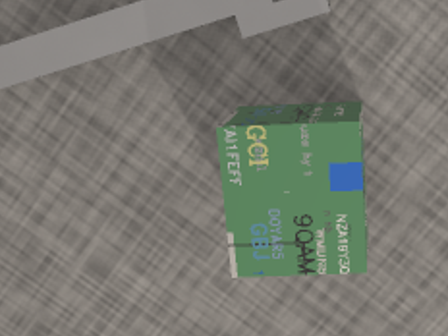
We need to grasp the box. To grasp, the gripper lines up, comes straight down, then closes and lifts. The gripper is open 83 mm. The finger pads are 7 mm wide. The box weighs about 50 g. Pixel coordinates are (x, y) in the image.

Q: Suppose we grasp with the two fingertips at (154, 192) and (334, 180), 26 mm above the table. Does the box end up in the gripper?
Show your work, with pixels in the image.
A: Way in: a finger hits the box at (334, 203).
Answer: No
